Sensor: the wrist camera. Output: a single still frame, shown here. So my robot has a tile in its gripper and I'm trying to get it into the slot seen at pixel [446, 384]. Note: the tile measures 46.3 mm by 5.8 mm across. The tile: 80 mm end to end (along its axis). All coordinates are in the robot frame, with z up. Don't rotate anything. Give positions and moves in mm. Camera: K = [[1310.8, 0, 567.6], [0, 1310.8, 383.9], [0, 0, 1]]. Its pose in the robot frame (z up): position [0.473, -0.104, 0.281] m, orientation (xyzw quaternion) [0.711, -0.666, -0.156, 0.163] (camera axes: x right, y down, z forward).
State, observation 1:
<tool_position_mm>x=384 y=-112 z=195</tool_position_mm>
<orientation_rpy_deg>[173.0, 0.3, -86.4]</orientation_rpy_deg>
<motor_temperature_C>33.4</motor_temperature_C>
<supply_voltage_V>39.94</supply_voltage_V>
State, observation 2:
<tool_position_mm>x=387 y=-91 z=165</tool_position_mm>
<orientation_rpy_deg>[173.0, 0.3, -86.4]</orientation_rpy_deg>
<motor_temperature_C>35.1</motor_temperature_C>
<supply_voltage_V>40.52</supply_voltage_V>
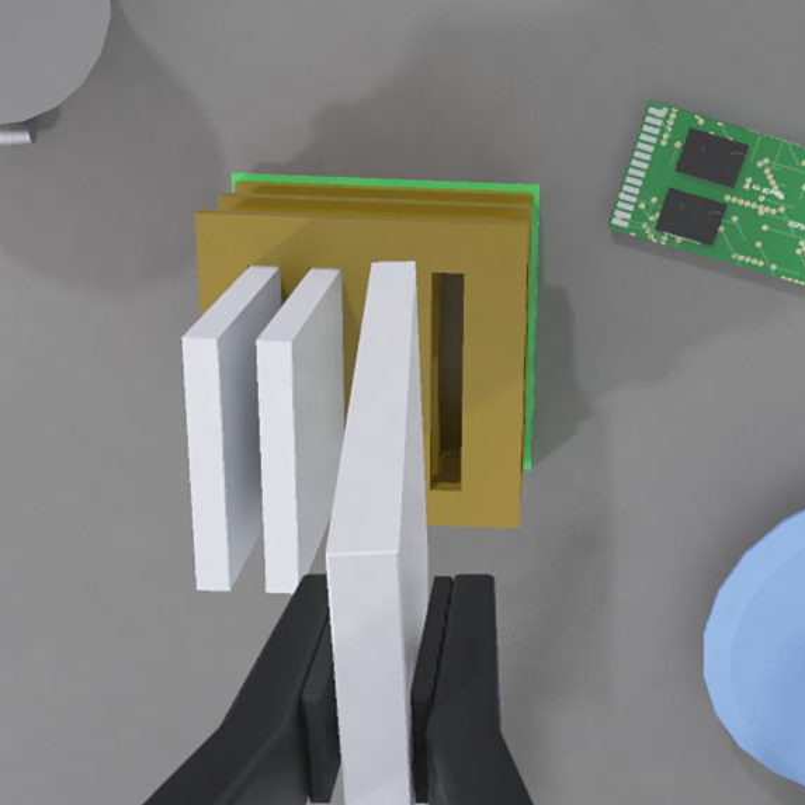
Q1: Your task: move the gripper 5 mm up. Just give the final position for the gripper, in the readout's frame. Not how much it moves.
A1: x=387 y=-91 z=170
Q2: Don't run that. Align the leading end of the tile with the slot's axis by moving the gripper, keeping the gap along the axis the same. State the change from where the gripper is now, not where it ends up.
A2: x=-22 y=0 z=3
